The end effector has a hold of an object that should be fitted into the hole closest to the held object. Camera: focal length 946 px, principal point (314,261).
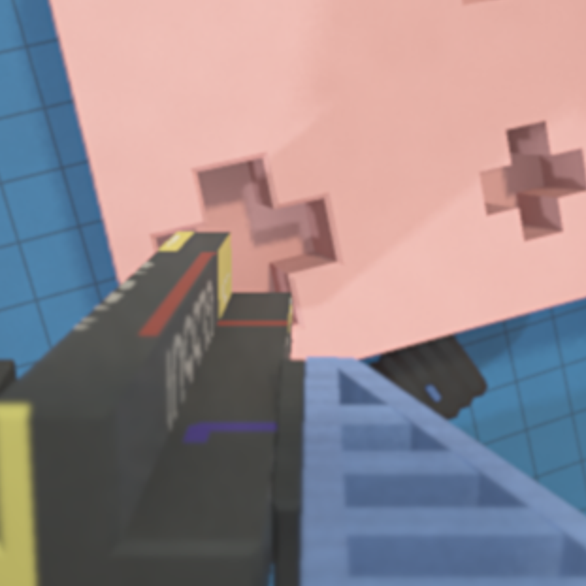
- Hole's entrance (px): (249,250)
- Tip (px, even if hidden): (206,316)
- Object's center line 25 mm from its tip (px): (179,369)
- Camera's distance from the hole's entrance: 13.7 cm
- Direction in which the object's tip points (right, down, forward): [0.00, -0.16, 0.99]
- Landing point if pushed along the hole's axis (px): (193,298)
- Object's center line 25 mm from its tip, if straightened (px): (238,359)
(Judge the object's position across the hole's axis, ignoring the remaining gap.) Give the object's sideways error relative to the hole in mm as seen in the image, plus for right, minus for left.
-8.2 mm
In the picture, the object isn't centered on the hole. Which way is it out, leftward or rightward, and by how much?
Leftward, 8.2 mm
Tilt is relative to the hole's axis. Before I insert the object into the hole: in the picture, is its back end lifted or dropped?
Dropped
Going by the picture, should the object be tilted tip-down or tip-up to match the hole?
tip-down
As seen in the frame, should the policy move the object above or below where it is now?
Above
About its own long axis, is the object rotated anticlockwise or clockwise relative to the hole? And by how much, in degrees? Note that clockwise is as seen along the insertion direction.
Clockwise, 11.7°
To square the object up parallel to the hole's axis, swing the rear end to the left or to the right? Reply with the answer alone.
Right
